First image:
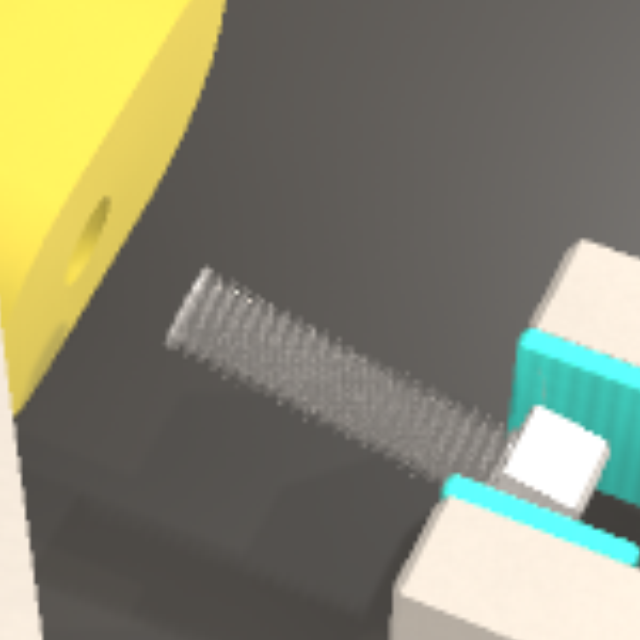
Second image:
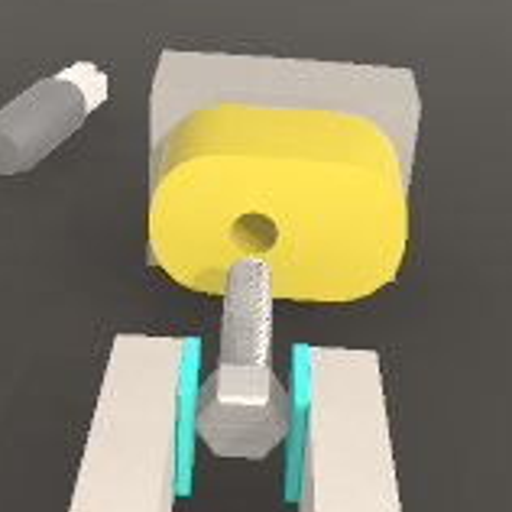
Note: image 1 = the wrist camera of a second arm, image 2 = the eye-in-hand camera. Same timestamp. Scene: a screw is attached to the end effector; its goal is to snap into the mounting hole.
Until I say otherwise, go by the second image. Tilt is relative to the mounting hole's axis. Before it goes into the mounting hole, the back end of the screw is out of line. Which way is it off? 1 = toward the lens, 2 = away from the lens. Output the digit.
2
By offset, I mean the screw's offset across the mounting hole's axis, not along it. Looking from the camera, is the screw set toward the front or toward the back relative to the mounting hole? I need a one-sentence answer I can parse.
It is set toward the back.
